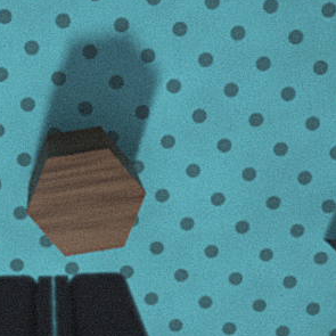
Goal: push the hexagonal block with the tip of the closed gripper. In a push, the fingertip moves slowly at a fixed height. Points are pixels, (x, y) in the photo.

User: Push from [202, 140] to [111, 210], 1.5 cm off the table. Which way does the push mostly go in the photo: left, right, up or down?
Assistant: left

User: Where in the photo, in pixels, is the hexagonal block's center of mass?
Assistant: [83, 187]

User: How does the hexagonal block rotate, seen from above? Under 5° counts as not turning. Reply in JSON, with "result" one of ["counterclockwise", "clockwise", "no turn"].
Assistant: {"result": "clockwise"}
